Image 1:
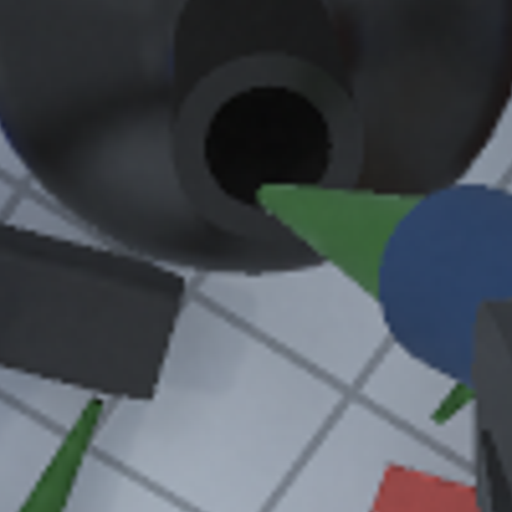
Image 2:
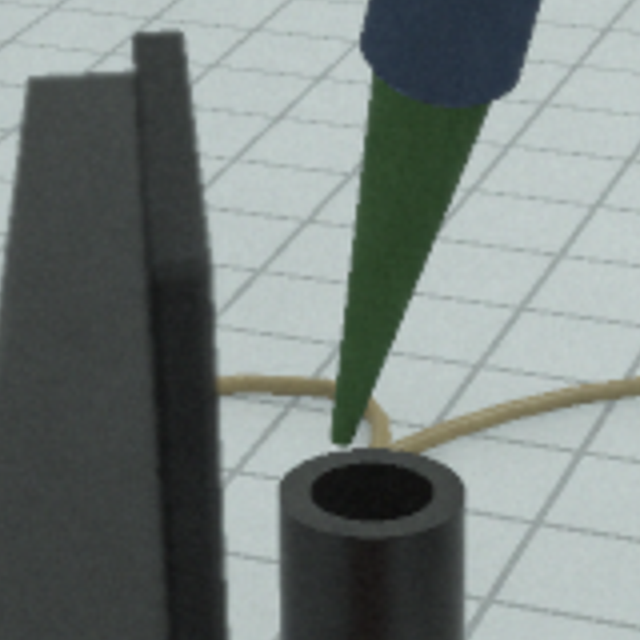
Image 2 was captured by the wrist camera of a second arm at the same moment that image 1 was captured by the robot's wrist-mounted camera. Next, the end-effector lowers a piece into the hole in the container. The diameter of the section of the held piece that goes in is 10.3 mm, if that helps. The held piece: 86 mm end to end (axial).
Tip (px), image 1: [269, 195]
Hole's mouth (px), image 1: [268, 147]
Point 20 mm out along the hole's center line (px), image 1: [276, 212]
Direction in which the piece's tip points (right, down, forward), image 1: [-0.32, -0.22, 0.92]
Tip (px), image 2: [341, 439]
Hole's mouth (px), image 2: [371, 491]
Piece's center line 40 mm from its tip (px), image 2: [435, 73]
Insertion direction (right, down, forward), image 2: [0.03, 0.92, 0.38]
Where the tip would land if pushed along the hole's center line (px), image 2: [341, 494]
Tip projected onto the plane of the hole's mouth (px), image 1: [267, 177]

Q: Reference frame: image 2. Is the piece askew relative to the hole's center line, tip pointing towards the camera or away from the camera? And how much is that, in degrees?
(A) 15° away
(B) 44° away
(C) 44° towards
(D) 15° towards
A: A
